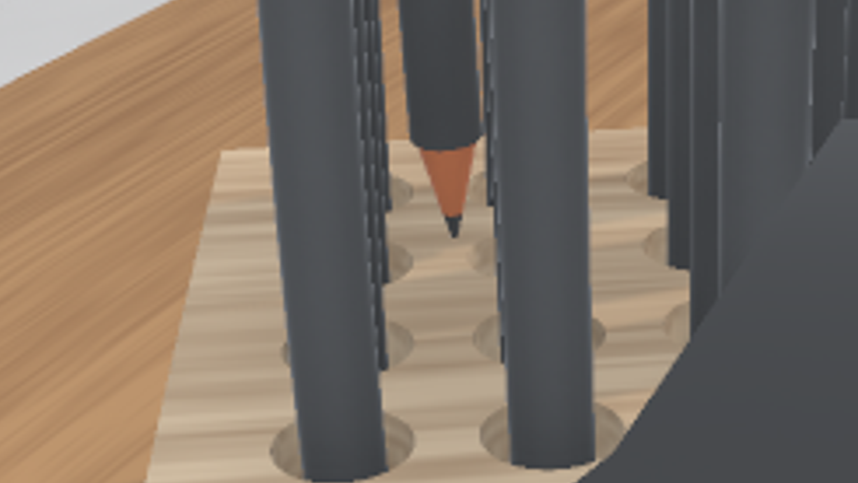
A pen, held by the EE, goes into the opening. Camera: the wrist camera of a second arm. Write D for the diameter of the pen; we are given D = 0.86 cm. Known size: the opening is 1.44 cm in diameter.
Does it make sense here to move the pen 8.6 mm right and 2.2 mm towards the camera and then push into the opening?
No. Tilt the pen's top 3.4° away from the camera, pivoting on its leading end. Then make that move, and guide it straight in.
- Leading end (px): (454, 235)
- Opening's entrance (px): (528, 254)
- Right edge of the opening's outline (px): (589, 251)
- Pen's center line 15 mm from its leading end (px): (445, 120)
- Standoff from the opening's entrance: 1.9 mm
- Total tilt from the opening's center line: 3.7°
